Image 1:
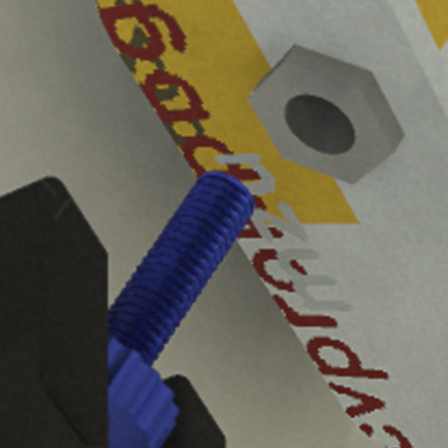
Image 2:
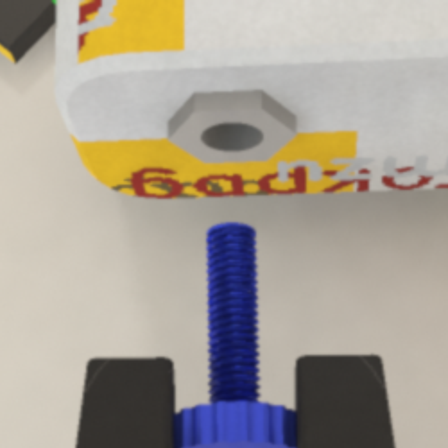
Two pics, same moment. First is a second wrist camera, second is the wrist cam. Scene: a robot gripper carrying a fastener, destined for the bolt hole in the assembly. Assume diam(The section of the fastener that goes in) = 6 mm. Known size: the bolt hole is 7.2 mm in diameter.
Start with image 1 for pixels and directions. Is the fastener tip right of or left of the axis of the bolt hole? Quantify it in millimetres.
3.4 mm left
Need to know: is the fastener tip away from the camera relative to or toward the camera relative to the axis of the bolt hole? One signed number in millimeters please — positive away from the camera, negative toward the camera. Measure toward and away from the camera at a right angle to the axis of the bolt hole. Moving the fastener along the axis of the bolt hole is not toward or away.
3.4
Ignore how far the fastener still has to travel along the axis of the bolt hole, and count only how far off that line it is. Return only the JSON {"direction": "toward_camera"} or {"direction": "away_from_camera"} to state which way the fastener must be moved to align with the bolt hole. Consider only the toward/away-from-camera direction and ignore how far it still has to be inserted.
{"direction": "toward_camera"}
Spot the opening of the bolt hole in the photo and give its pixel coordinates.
x=319, y=124
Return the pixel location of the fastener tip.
x=227, y=193
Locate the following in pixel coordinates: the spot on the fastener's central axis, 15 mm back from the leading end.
x=145, y=314
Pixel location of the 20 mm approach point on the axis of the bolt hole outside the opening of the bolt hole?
x=214, y=282
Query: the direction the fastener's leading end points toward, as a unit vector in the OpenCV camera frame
[0.50, -0.75, 0.44]
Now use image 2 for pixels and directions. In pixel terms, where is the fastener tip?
x=231, y=231
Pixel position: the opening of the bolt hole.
x=232, y=137
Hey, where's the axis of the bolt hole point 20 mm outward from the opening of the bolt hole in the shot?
x=234, y=304
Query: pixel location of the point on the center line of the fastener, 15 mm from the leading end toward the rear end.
x=233, y=355
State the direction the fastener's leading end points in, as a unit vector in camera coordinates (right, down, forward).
[-0.02, -0.97, 0.23]
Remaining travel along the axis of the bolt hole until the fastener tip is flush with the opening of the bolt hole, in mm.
9.4 mm
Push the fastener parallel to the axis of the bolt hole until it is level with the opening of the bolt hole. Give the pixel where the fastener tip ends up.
x=230, y=156
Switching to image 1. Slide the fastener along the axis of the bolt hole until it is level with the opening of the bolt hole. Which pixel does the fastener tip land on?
x=275, y=123
